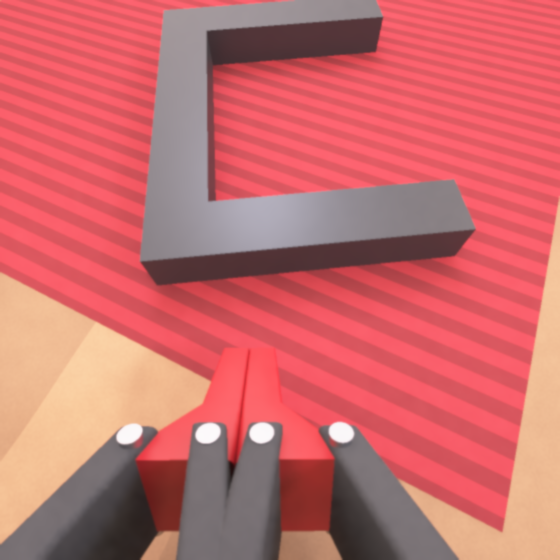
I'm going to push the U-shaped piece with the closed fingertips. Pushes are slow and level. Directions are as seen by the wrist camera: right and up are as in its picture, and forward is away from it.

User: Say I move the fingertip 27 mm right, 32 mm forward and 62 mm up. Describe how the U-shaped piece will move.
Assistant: It slides, and turns counterclockwise by about 10° (seen from above).
